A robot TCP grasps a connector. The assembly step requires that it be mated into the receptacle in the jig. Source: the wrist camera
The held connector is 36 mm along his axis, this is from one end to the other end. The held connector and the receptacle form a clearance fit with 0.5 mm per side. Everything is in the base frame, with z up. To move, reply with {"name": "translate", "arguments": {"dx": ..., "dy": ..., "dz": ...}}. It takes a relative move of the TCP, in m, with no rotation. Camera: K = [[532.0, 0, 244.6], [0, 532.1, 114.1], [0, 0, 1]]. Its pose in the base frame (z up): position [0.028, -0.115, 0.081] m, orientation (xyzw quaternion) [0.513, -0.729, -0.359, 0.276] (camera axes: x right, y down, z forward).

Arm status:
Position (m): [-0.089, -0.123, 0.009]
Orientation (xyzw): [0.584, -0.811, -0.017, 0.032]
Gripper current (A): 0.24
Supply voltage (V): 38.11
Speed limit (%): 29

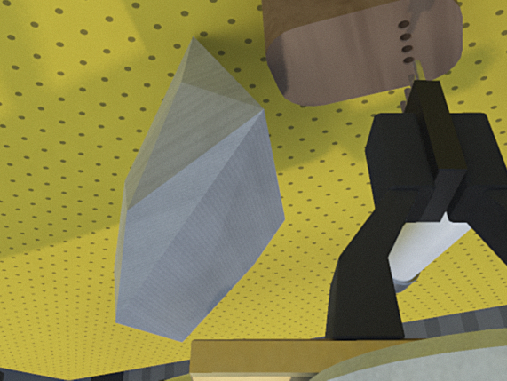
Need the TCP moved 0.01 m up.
{"name": "translate", "arguments": {"dx": 0.000, "dy": 0.000, "dz": 0.010}}
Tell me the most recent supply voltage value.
38.11 V
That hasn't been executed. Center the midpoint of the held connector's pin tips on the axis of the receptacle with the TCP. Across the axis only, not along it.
{"name": "translate", "arguments": {"dx": 0.001, "dy": -0.002, "dz": 0.000}}
